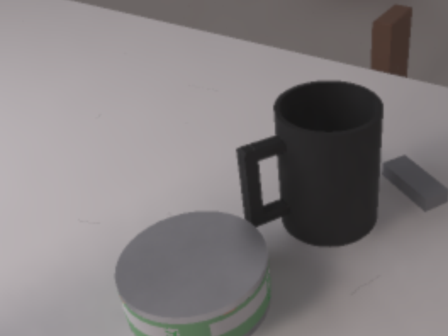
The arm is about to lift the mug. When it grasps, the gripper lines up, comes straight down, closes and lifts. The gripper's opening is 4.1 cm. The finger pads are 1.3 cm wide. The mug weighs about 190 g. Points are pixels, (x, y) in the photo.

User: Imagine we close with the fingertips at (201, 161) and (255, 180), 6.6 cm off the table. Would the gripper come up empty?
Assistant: Yes.
